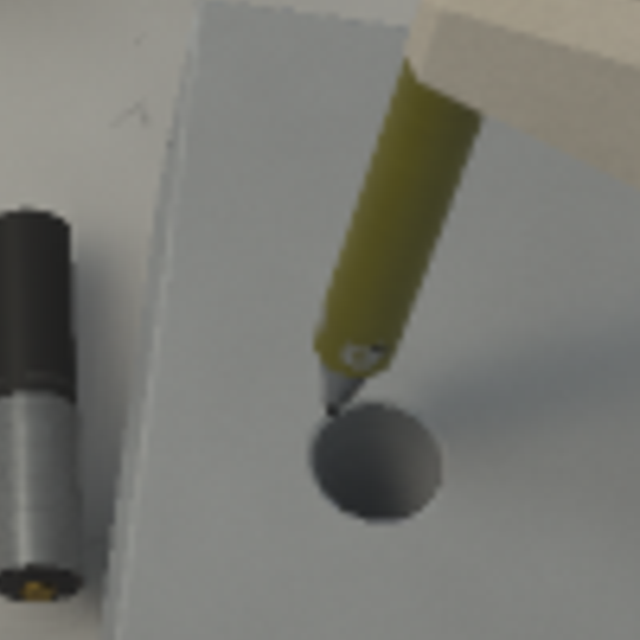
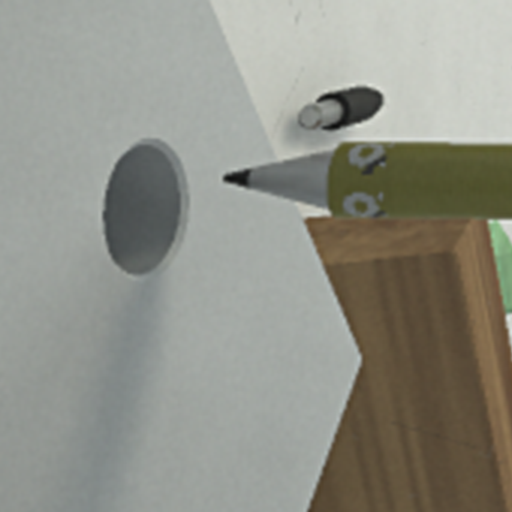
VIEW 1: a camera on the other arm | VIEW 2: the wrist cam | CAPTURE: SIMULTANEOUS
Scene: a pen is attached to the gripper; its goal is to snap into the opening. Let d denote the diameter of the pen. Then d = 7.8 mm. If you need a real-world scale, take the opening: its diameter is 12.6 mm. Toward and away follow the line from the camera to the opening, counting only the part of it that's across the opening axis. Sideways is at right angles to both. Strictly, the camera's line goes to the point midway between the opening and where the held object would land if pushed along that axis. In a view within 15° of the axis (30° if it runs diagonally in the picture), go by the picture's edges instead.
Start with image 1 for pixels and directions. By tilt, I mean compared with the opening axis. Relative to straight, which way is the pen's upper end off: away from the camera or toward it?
Its upper end is off away from the camera.
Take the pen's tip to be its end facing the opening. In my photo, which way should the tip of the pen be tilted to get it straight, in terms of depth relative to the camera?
Away from the camera
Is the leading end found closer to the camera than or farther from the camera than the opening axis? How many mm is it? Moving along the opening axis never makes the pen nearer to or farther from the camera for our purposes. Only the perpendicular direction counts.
Farther, 0.5 mm
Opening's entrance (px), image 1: [378, 459]
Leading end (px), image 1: [329, 413]
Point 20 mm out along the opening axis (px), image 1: [414, 368]
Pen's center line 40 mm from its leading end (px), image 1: [418, 163]
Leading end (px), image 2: [224, 177]
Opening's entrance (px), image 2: [148, 208]
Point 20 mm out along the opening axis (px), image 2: [346, 186]
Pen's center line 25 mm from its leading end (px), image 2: [462, 180]
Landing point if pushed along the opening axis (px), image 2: [181, 182]
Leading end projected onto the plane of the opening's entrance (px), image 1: [322, 434]
